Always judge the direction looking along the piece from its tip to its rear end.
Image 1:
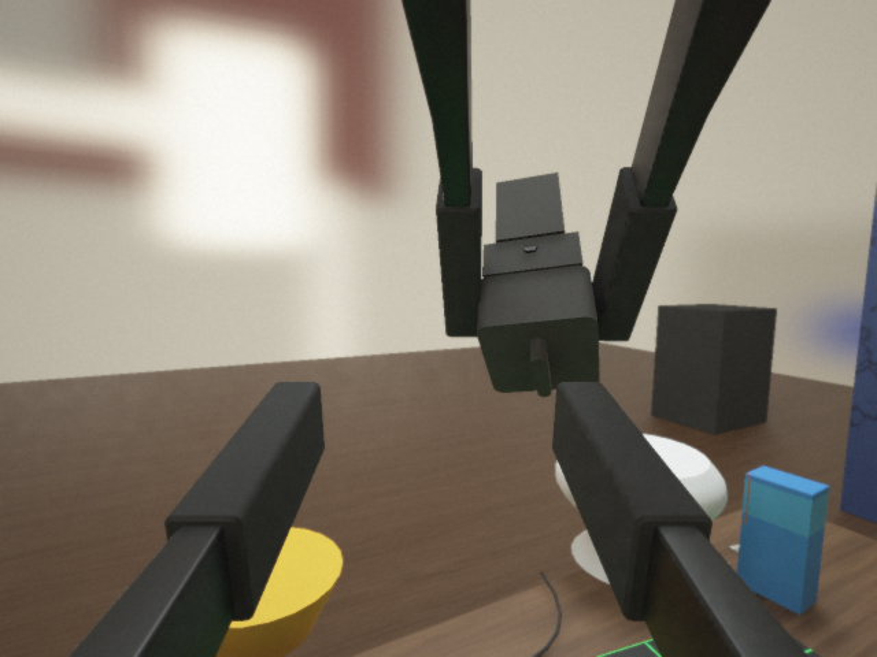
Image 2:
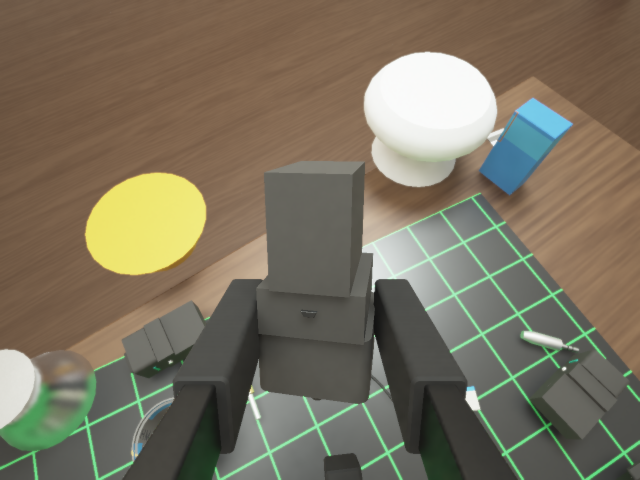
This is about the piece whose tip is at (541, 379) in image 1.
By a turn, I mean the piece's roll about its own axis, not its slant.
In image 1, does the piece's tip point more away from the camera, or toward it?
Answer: Toward

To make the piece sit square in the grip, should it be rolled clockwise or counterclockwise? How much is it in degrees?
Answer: 11° clockwise
